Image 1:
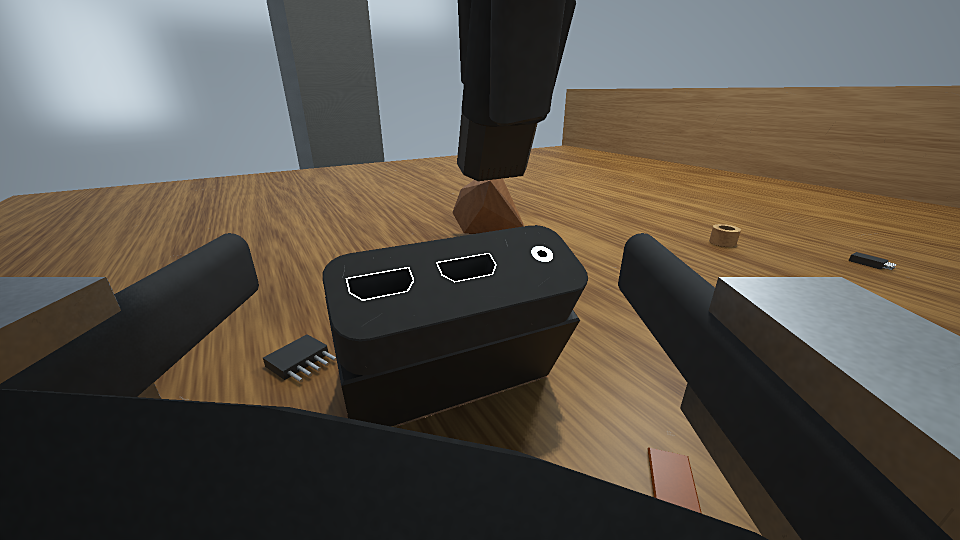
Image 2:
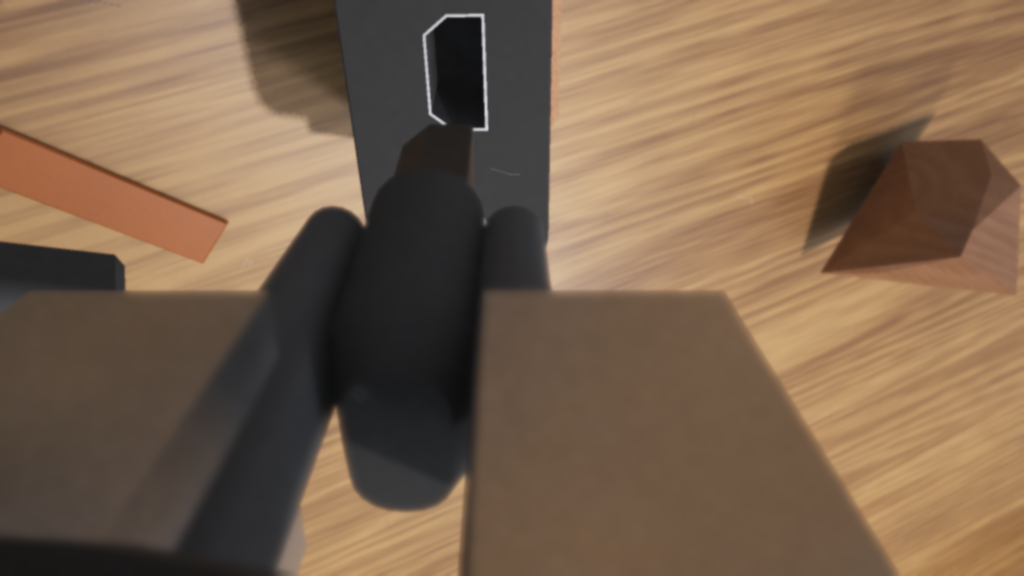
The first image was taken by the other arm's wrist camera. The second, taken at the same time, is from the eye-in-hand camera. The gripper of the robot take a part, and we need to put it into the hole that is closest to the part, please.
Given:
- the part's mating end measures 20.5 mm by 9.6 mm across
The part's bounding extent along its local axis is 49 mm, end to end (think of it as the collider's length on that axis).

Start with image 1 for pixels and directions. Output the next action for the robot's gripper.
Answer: Move the part 1.8 mm left and 1.0 mm closer to the camera. Then push it straight in.
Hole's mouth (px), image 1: (468, 267)
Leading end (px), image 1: (494, 170)
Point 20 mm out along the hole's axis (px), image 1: (476, 226)
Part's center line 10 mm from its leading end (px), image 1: (500, 138)
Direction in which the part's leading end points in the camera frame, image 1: [-0.12, 0.67, 0.73]
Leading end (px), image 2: (440, 192)
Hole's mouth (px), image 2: (456, 75)
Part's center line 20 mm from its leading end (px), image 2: (428, 267)
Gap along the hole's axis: 41.7 mm
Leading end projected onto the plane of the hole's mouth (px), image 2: (456, 86)
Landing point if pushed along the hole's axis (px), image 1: (473, 266)
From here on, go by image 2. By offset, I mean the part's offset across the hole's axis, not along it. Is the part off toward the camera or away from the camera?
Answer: away from the camera
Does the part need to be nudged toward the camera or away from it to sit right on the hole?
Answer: Toward it
